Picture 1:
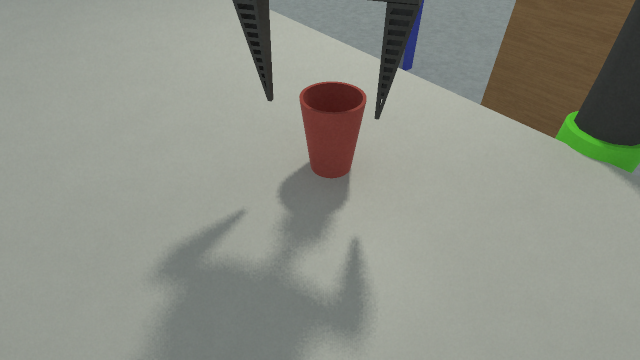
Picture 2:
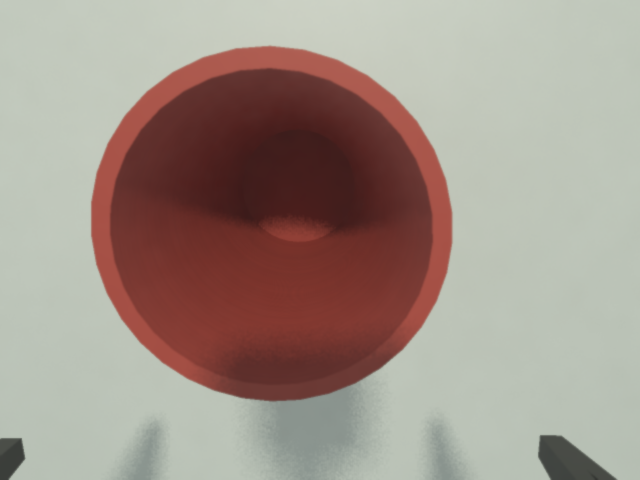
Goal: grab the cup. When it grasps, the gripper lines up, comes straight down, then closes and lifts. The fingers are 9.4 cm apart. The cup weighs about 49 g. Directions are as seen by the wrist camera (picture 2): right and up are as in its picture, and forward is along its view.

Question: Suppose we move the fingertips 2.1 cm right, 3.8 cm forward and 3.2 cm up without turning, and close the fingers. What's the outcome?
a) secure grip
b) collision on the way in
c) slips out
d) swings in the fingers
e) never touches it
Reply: b
